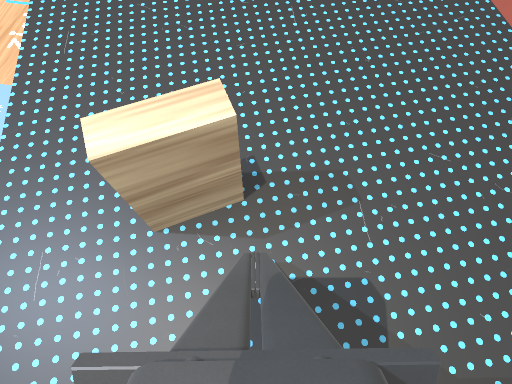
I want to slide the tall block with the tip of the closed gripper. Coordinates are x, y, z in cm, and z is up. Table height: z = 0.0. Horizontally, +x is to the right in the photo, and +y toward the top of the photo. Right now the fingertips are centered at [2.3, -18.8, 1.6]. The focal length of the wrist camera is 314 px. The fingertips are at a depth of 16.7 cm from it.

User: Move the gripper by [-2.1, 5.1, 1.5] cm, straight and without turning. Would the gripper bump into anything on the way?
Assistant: Yes.

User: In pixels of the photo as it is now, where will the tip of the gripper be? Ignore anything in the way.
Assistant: [218, 160]

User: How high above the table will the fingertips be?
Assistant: 3.1 cm
